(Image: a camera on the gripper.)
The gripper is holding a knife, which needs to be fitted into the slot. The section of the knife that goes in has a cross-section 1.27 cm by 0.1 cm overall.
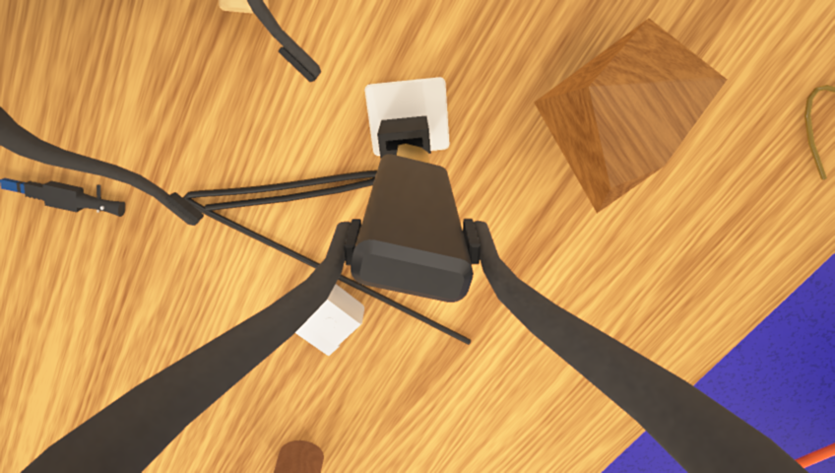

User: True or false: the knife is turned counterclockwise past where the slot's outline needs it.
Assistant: False
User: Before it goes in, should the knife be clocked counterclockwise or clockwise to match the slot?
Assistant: counterclockwise
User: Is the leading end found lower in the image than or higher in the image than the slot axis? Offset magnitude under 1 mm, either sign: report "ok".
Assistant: ok
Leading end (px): (413, 146)
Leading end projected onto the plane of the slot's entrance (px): (413, 145)
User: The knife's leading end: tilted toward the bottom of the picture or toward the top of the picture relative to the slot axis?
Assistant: Down
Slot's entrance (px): (404, 144)
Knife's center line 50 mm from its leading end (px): (412, 178)
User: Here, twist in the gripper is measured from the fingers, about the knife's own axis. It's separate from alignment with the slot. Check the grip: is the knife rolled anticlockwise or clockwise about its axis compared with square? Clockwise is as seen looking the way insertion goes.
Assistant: Clockwise
